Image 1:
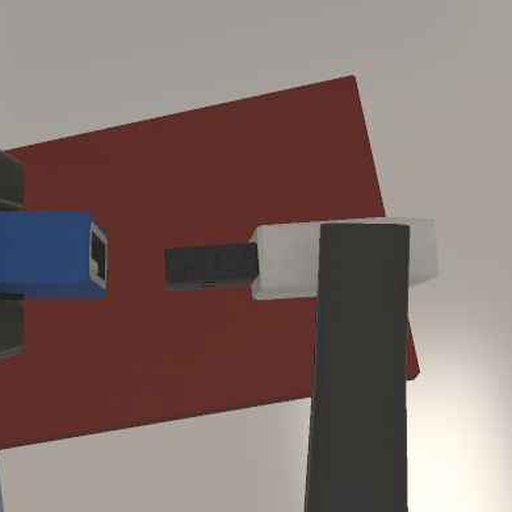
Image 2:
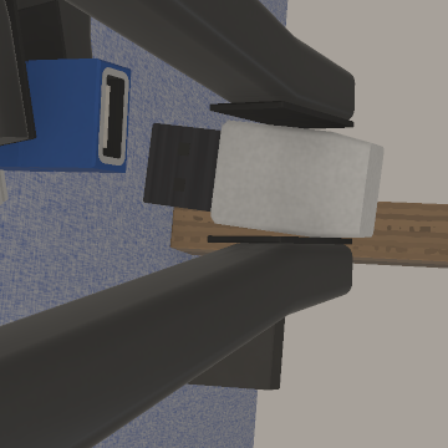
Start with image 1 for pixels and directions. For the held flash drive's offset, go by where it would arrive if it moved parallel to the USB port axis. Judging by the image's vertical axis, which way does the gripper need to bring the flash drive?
Up
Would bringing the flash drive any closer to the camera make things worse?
No
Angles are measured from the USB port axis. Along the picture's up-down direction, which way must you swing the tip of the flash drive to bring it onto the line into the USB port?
Upward
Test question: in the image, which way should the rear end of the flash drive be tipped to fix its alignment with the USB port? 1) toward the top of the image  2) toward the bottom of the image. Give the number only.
2
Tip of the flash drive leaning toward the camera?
Yes
